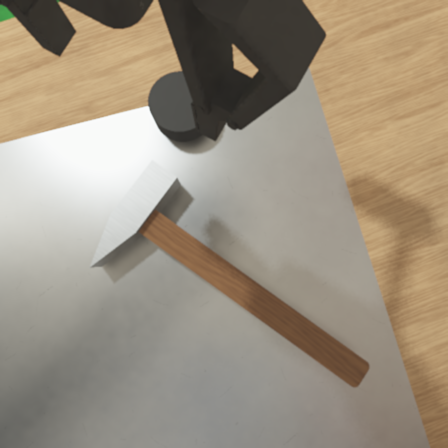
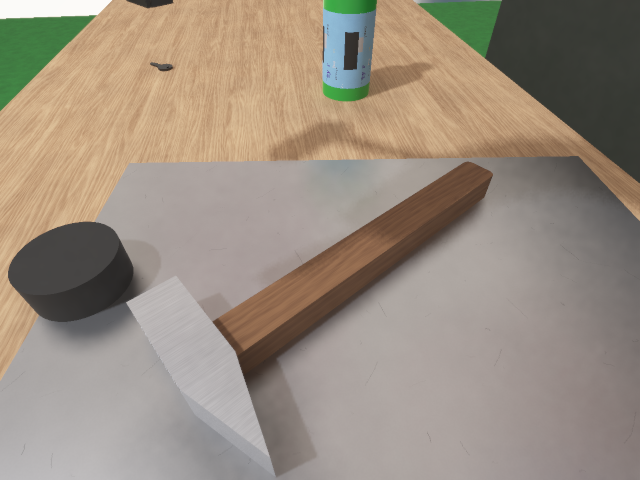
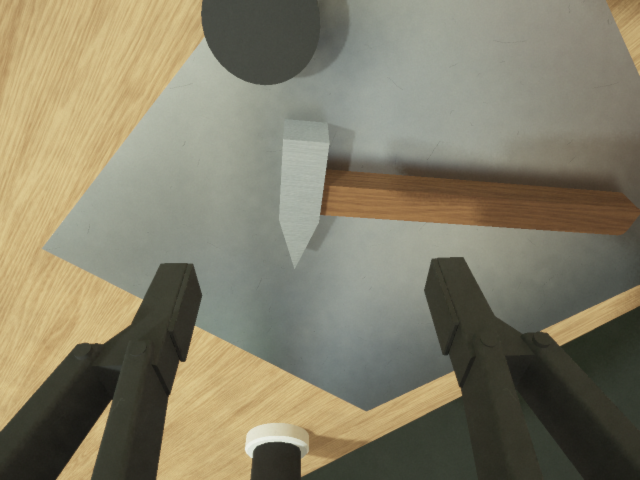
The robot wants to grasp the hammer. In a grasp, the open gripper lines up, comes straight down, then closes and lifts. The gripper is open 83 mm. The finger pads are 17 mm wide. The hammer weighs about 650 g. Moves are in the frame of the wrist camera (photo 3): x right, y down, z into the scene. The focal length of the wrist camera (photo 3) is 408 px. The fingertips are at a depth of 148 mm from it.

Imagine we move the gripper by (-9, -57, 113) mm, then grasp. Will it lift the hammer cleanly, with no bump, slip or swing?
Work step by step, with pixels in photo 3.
Open fingertips: (236, 173) and (366, 171)
Their height above the table: 34 mm
Way in: clear.
Between the pads: nothing. They close 5 mm short of it.
Answer: No
